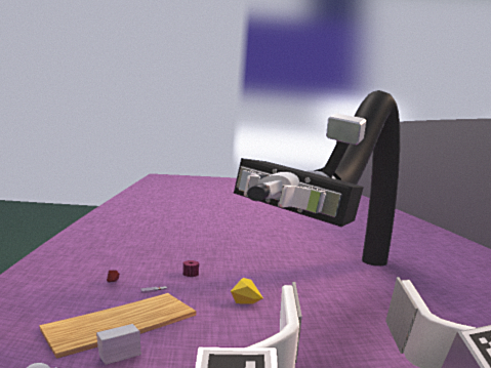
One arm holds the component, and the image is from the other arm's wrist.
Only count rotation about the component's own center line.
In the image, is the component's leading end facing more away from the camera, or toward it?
toward
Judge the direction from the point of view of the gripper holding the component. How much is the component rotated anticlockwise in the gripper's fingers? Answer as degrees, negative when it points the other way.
-24
